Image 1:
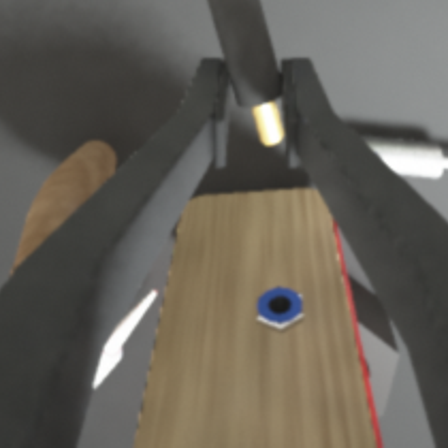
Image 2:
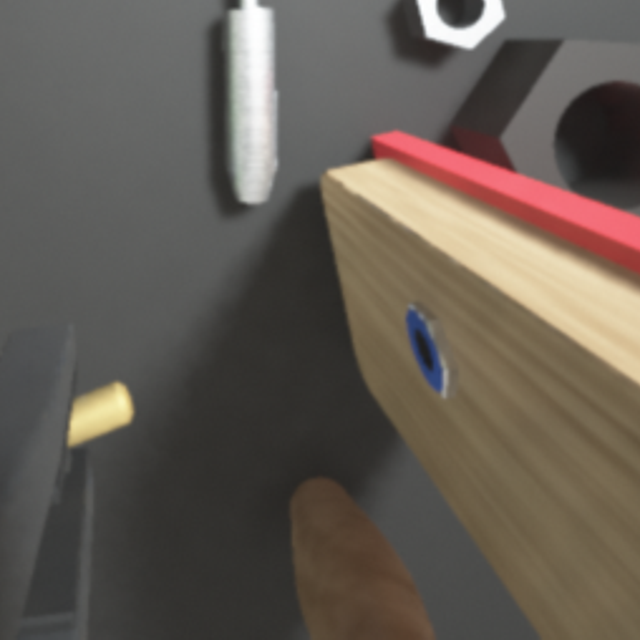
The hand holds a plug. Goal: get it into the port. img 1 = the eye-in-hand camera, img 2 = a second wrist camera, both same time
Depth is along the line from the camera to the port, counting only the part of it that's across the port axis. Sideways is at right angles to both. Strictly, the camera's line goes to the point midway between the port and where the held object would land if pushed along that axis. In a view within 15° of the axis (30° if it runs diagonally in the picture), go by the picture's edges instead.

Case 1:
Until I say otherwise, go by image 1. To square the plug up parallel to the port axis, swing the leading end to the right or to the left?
left
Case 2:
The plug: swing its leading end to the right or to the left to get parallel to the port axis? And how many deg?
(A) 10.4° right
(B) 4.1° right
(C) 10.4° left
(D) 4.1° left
C
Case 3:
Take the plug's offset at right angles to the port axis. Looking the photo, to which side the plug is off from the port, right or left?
Right
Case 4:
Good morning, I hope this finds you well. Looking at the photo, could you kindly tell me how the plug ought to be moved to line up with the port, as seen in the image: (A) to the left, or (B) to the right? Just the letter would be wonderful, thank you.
A
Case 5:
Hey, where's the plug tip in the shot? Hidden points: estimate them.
(272, 139)
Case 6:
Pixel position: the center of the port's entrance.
(279, 304)
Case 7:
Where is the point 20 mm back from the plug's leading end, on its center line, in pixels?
(250, 58)
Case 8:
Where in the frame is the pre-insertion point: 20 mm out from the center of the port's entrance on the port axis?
(273, 229)
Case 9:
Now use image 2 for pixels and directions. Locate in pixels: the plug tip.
(127, 399)
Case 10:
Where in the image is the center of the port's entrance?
(424, 349)
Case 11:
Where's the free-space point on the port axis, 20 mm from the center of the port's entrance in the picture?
(285, 378)
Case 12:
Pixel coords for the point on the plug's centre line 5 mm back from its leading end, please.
(95, 413)
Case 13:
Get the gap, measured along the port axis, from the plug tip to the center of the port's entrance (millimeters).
42
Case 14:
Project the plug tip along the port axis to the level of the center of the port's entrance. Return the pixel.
(421, 338)
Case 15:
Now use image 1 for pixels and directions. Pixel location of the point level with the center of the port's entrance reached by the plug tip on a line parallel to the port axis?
(285, 303)
